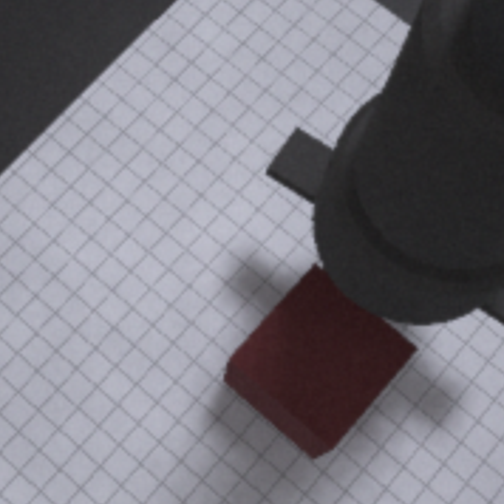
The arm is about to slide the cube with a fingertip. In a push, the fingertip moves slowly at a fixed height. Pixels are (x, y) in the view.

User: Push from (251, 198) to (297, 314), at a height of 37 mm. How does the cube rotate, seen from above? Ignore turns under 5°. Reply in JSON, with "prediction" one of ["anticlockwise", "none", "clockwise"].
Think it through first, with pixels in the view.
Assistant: In the view, it goes mostly down.
The center of mass is at (313, 365). Projected to the push's height, it's at (318, 359).
The push's line passes through the center of mass.
Pushing down, through the center of mass, slides it with almost no turn.
Answer: {"prediction": "none"}
